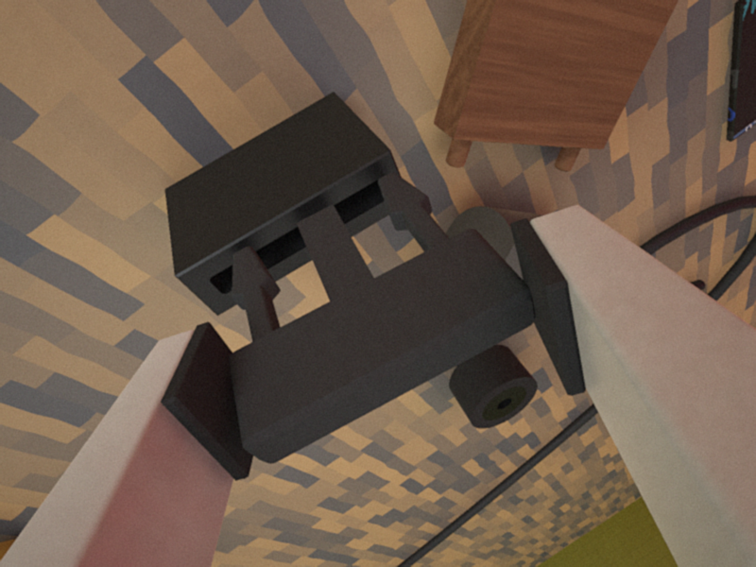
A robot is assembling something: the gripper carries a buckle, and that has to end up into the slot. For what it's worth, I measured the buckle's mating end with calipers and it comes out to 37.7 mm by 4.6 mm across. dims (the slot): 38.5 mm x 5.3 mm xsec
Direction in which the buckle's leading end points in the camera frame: [-0.35, -0.61, 0.71]
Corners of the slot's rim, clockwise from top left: (207, 279), (380, 178), (389, 198), (223, 295)
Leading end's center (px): (319, 221)
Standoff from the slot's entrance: 2.3 mm

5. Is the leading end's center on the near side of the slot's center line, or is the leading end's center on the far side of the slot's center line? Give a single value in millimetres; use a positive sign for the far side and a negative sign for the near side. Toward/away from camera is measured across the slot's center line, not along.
-3.2

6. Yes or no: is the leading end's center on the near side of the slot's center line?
Yes
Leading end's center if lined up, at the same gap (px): (303, 244)

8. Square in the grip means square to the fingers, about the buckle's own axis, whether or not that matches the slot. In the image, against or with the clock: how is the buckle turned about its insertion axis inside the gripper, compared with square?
with the clock

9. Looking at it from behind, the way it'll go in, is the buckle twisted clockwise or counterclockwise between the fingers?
clockwise

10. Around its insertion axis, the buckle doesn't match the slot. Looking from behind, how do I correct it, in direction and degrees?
Counter-clockwise by 3°

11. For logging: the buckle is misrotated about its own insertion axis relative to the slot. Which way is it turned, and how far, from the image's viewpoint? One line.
clockwise 3 degrees
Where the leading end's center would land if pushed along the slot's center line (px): (315, 215)

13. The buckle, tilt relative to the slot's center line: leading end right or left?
Right

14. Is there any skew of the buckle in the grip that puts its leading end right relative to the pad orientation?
No
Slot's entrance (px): (300, 237)
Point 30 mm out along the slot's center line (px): (352, 345)
